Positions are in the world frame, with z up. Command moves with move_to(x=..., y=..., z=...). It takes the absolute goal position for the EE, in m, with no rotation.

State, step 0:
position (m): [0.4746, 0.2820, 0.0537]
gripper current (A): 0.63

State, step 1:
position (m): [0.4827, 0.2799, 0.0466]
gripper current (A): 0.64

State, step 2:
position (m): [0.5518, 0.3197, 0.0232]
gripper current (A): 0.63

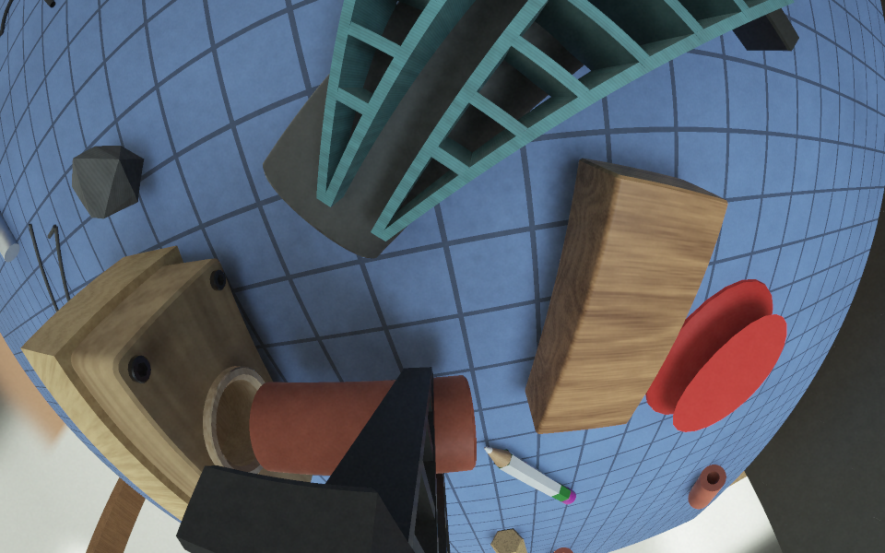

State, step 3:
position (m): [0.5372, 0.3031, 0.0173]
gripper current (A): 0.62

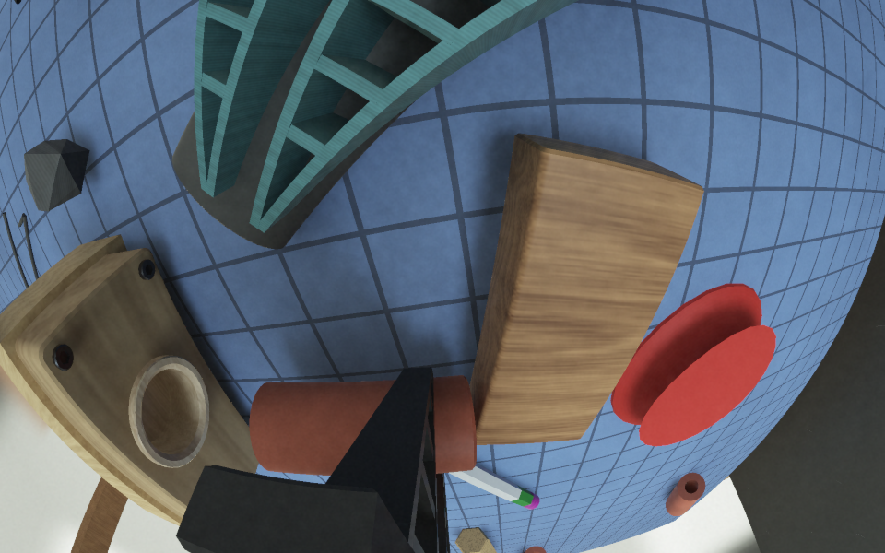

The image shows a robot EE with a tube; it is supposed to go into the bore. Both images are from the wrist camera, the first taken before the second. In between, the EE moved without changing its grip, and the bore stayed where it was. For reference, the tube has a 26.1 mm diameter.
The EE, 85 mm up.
move_to(x=0.5372, y=0.3031, z=0.1023)
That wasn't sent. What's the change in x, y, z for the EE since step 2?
[-0.0146, -0.0166, -0.0059]
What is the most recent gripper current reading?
0.62 A
